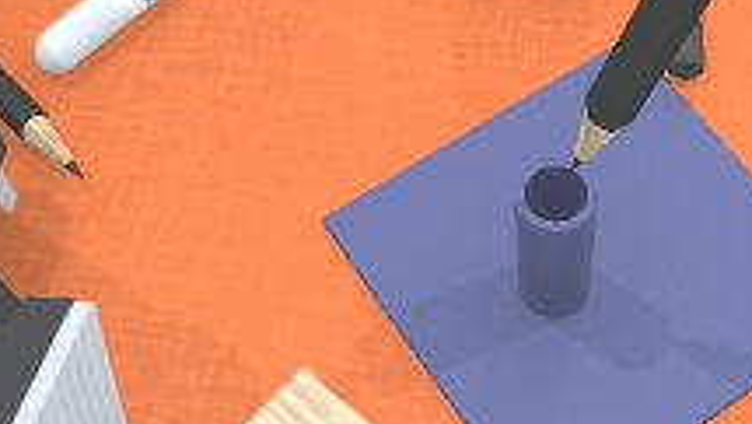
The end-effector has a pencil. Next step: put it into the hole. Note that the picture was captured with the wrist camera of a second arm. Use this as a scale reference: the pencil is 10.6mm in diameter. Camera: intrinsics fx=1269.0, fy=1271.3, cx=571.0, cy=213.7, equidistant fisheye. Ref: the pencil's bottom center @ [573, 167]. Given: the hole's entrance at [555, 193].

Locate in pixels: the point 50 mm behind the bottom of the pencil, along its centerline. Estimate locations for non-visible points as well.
[653, 35]

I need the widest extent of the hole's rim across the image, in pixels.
64 px

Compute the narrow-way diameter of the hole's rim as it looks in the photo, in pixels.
56 px

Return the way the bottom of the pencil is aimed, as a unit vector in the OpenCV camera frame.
[-0.29, 0.45, 0.85]

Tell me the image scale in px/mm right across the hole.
4.6

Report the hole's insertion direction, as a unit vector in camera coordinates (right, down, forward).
[-0.02, 0.47, 0.88]

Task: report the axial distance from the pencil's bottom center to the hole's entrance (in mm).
8.2 mm

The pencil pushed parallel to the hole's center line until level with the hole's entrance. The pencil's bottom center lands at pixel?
[572, 186]

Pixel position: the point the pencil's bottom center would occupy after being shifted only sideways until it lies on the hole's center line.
[556, 174]

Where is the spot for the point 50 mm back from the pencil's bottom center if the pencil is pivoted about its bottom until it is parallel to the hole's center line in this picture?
[578, 27]

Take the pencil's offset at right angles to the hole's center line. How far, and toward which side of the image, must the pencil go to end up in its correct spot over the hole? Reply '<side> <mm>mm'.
left 3.6mm

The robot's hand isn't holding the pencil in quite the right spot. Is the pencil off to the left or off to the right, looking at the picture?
It's off to the right.

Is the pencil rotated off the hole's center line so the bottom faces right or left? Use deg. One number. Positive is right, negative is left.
-16
